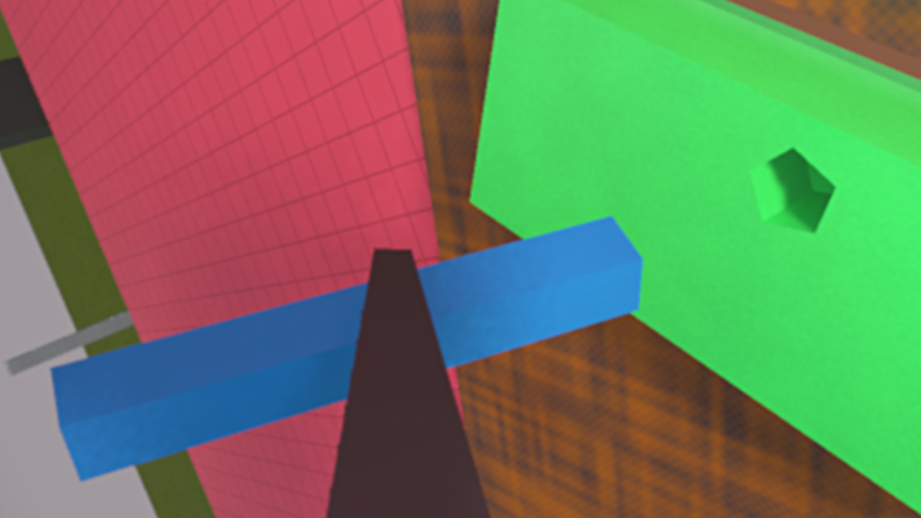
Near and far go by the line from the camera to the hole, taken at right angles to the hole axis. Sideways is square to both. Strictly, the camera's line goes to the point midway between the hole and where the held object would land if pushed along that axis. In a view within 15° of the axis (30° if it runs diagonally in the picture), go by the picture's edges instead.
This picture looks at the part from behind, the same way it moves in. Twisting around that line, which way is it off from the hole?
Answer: Counterclockwise.

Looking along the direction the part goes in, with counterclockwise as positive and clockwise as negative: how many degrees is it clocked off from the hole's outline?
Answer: 10°

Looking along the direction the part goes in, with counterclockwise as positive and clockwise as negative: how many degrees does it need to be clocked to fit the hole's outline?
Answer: -10°

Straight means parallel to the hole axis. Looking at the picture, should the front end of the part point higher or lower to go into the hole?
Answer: higher

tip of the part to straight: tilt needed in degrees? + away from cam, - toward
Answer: +16°

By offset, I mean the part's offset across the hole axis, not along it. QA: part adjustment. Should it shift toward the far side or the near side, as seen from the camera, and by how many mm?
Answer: Near side, 7.2 mm

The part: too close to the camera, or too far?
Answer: Too far

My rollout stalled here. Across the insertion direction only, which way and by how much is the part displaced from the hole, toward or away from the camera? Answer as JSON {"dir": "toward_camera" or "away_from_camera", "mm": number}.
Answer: {"dir": "away_from_camera", "mm": 7.2}
